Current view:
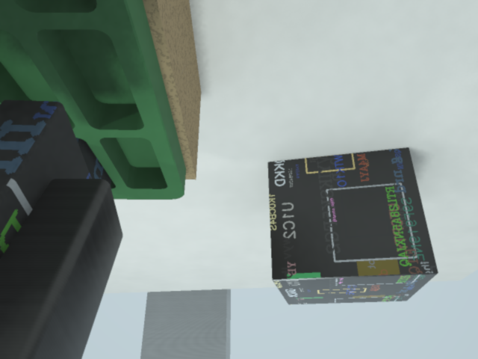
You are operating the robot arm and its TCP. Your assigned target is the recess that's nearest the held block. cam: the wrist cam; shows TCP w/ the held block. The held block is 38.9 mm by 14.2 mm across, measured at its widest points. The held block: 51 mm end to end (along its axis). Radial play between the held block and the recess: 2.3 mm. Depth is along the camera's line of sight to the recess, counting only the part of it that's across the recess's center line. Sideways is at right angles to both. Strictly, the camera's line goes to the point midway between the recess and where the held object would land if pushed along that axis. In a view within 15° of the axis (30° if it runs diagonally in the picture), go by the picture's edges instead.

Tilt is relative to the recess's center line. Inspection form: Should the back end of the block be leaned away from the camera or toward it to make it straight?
The back end should be leaned 15° away from the camera.

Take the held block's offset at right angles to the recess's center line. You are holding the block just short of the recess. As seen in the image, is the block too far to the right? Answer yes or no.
No

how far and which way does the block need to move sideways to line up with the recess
5.4 mm right

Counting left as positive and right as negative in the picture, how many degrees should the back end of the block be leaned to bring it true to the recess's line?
-10°

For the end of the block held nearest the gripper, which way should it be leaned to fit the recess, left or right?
right
